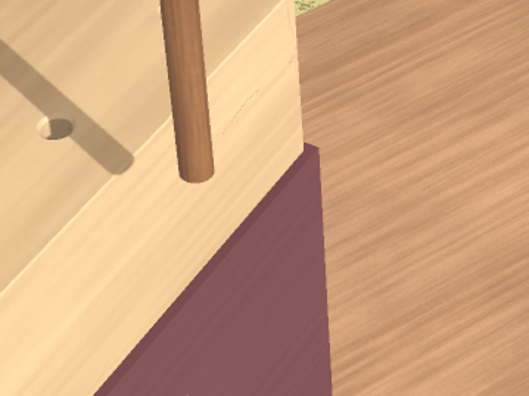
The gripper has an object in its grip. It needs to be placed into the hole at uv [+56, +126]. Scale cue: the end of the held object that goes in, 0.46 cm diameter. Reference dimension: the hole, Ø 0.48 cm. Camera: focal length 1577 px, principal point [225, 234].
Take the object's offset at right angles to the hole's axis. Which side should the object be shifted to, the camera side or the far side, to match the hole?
The far side, 26.6 mm.
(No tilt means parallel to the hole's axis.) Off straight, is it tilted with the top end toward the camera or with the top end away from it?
Top away
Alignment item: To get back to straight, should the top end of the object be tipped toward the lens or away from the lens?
The top end should be tipped 3.0° toward the lens.
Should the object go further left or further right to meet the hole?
left
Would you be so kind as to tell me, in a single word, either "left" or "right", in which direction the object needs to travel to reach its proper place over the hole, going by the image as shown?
left
